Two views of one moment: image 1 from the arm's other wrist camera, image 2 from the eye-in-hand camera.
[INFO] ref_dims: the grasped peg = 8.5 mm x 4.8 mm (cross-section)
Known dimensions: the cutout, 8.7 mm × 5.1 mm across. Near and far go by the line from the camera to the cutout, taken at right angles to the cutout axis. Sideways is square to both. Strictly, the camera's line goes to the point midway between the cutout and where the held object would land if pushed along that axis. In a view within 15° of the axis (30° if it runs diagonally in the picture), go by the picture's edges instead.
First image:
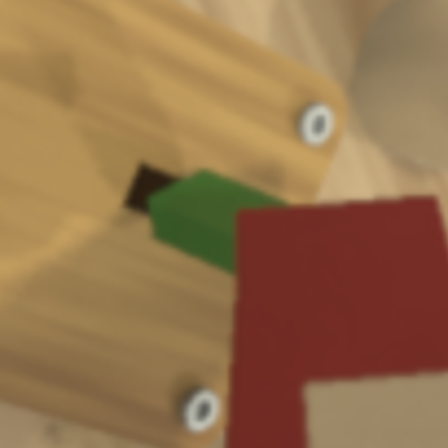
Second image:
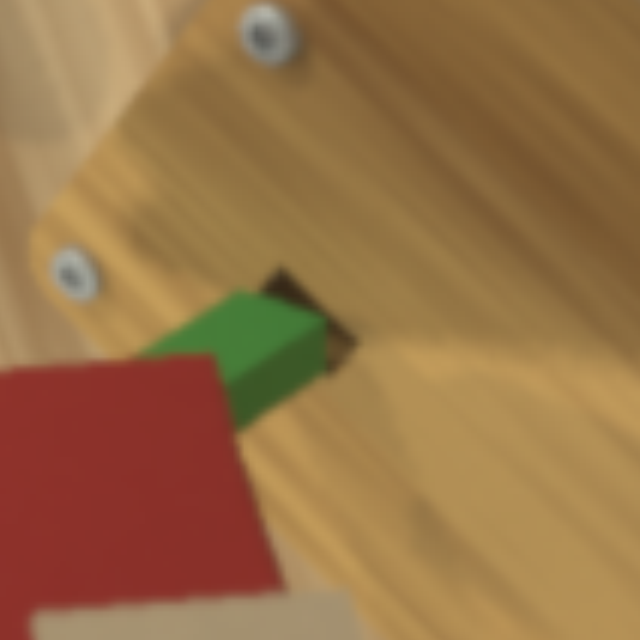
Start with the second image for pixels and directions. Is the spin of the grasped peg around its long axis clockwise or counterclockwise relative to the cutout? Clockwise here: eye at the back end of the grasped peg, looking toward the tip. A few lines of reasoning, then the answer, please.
Across its tip, its midline runs from (281, 303) to (284, 357)
Matched to the cutout, that would run from (297, 314) to (268, 345)
So it's rolled about 39° counterclockwise
Answer: Counterclockwise
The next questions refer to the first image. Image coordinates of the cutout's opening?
(160, 195)
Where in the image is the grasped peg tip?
(178, 202)
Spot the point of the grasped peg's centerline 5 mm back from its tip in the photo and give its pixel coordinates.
(210, 216)
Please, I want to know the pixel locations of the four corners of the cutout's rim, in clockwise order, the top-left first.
(140, 161), (197, 185), (179, 229), (122, 206)
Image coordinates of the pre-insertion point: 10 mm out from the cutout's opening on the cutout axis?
(214, 220)
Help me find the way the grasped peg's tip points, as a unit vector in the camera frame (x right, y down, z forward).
[-0.73, -0.14, 0.67]
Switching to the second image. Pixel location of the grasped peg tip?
(283, 330)
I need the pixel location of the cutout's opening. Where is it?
(305, 322)
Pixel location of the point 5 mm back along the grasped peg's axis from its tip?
(244, 355)
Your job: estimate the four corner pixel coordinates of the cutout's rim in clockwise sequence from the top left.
(280, 266), (361, 345), (329, 378), (250, 299)
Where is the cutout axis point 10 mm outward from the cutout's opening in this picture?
(242, 388)
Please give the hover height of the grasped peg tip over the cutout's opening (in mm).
2.3
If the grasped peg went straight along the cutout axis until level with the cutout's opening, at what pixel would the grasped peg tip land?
(297, 315)
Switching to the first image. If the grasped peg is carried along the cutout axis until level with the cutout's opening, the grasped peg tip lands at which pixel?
(166, 197)
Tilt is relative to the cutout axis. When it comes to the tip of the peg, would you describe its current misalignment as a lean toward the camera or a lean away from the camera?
Toward
